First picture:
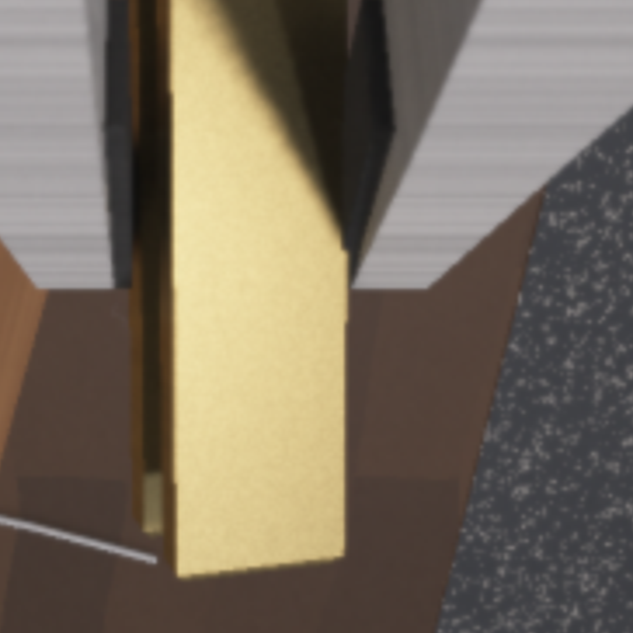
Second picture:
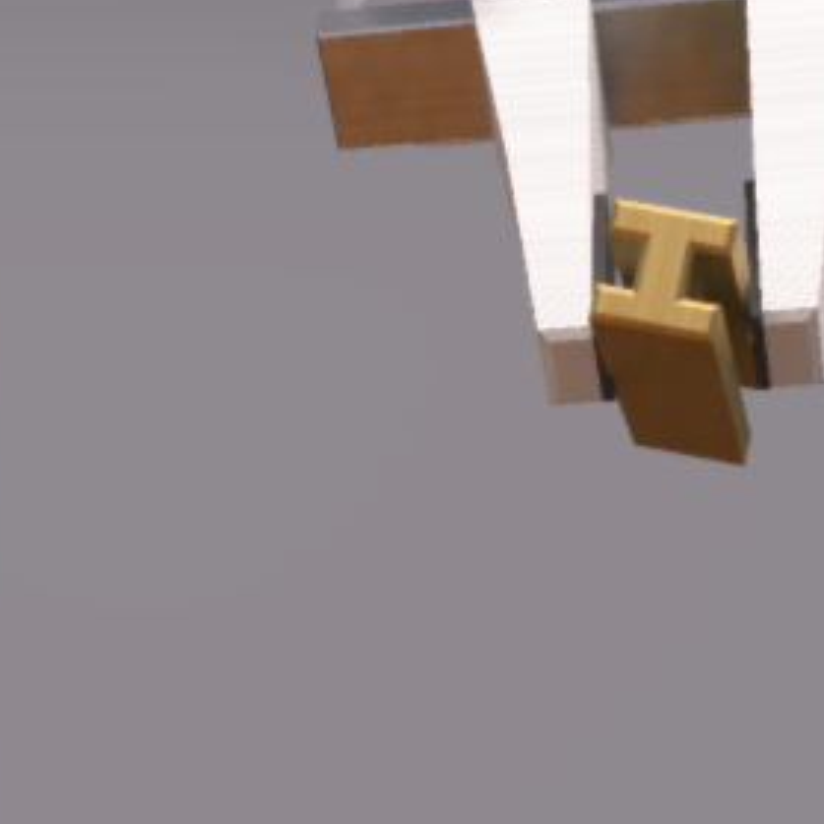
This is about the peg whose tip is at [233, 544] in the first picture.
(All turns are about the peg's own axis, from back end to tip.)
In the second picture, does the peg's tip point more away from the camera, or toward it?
toward
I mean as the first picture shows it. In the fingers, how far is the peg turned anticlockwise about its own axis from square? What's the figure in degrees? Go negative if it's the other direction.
15.7
